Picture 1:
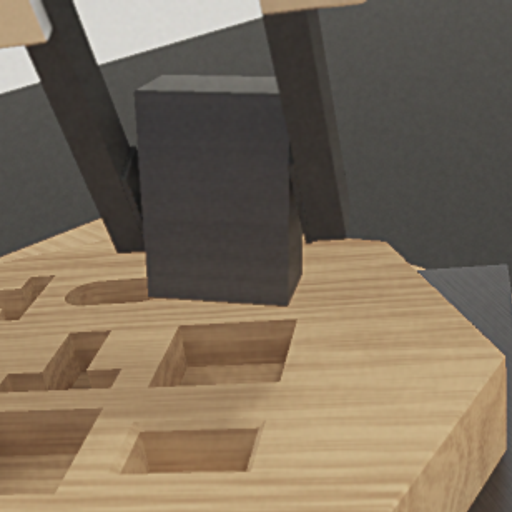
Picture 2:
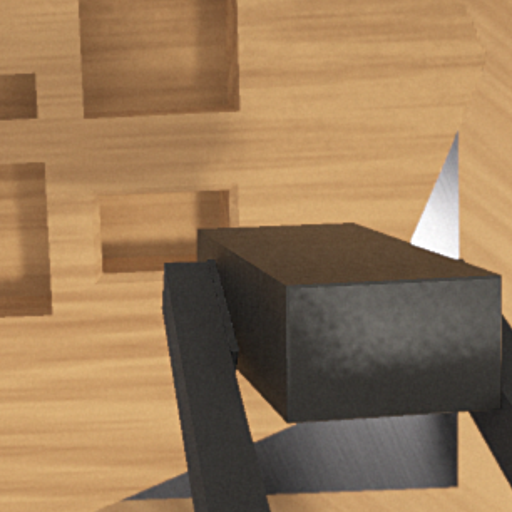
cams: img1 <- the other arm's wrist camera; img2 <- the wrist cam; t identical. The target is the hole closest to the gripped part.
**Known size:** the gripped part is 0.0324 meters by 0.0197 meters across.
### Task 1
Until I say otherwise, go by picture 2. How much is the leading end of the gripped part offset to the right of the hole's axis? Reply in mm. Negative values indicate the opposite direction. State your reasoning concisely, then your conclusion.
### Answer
Leading end at (275, 274), hole at (166, 234)
Gap along the axis ≈ 42.6 mm
Pushed straight in, it lands at (231, 222)
Its miss has a component of 65.4 px right
Scale that way ≈ 3.94 px/mm
Offset = 65.4 / 3.94 = 16.6 mm
=> 16.6
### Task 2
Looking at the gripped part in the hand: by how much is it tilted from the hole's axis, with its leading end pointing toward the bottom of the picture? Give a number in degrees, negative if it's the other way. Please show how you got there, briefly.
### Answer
Leading end at (275, 274)
30 mm back along its center line: (345, 317)
If it were straight, that would be at (323, 331)
The difference has a component of 13.1 px toward the top of the picture
At about 5.97 px/mm, that's 13.1 / 5.97 = 2.2 mm
Its rear end leans asin(2.2 / 30) = 4° that way, so its leading end points toward the bottom of the picture
=> 4
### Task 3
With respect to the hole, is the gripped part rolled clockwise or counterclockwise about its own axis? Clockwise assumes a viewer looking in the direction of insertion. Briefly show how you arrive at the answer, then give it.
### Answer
Across its leading end, its midline runs from (275, 227) to (276, 321)
Matched to the hole, that would run from (273, 227) to (277, 320)
So it's rolled about 2° clockwise
=> clockwise
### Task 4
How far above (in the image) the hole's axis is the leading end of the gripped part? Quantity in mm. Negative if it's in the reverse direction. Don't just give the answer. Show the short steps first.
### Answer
Leading end at (275, 274), hole at (166, 234)
Gap along the axis ≈ 42.6 mm
Pushed straight in, it lands at (231, 222)
Its miss has a component of 11.7 px toward the top of the picture
Scale that way ≈ 3.85 px/mm
Offset = 11.7 / 3.85 = 3.0 mm
=> 3.0
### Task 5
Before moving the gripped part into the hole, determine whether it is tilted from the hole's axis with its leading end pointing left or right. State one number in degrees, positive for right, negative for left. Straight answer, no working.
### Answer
-7
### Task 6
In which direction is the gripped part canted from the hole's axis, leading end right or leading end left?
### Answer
left
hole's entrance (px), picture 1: (188, 445)
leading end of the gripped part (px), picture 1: (227, 287)
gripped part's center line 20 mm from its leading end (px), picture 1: (224, 203)
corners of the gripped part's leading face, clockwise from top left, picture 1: (173, 269), (300, 277), (286, 307), (150, 297)
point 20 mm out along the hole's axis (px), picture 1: (174, 378)
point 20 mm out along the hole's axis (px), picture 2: (176, 256)
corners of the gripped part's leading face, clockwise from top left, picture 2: (197, 230), (350, 224), (351, 317), (199, 325)
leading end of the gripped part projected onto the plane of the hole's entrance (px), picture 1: (253, 438)
